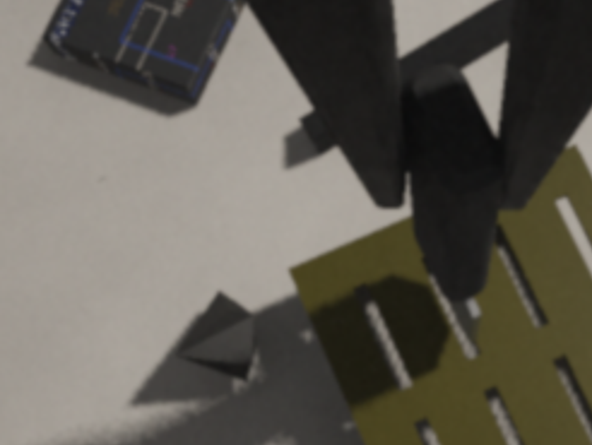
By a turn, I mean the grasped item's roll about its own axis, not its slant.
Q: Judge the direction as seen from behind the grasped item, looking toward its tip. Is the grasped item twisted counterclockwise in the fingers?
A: yes
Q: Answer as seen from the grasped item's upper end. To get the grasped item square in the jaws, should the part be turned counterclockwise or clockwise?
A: clockwise
